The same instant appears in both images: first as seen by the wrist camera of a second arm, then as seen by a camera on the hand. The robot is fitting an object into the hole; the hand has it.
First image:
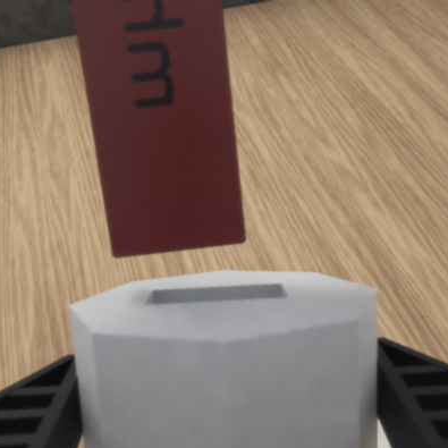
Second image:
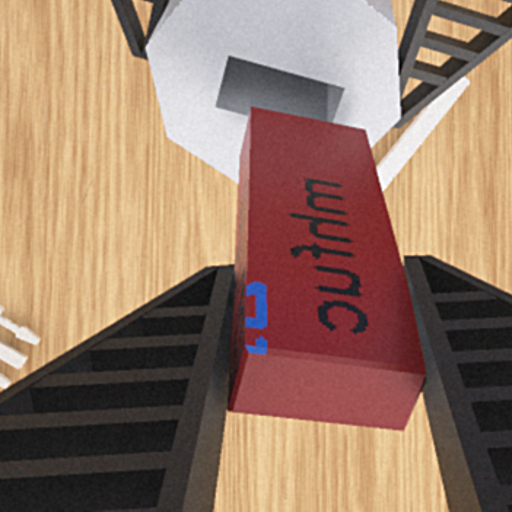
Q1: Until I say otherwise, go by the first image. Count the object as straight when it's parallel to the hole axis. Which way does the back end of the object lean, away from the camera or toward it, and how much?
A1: Toward the camera, 4 degrees.
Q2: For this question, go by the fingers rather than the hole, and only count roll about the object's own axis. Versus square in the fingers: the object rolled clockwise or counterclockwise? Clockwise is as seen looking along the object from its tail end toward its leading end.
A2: clockwise
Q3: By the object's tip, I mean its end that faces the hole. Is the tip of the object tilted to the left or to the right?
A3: The tip is tilted to the right.
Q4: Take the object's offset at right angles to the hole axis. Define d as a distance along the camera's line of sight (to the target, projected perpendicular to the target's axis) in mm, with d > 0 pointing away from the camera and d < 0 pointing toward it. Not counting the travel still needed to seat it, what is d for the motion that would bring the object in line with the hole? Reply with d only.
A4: -3.1
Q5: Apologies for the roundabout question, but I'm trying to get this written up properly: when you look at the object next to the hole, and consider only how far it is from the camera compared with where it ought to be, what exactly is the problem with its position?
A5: It's too far from the camera
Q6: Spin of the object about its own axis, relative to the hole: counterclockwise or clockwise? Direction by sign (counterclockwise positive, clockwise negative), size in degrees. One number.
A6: +3
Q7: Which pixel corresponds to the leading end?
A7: (180, 245)
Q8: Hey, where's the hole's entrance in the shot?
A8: (216, 293)
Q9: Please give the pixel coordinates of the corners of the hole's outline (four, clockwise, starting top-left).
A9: (152, 290), (281, 283), (289, 297), (144, 304)
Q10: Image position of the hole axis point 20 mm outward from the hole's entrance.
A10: (209, 149)
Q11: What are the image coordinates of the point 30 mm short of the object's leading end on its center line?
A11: (151, 23)
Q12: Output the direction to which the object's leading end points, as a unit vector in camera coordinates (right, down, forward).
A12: [0.10, 0.96, 0.25]
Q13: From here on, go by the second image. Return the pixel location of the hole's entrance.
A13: (279, 97)
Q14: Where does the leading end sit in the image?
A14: (302, 141)
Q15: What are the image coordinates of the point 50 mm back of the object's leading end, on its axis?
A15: (327, 371)
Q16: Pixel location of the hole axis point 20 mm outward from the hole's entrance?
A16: (272, 163)
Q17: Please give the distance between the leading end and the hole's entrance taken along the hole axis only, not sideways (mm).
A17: 6.8 mm
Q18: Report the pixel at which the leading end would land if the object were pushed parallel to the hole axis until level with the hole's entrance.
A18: (303, 120)
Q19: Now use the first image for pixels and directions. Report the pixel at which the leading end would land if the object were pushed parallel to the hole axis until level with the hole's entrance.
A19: (183, 291)
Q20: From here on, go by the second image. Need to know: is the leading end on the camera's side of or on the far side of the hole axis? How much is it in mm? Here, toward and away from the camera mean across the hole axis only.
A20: far side, 3.9 mm
